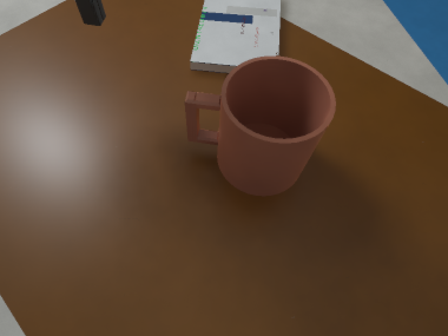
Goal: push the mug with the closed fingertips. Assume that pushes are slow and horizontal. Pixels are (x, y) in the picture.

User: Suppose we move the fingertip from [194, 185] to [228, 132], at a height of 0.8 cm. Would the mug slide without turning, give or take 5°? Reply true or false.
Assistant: false
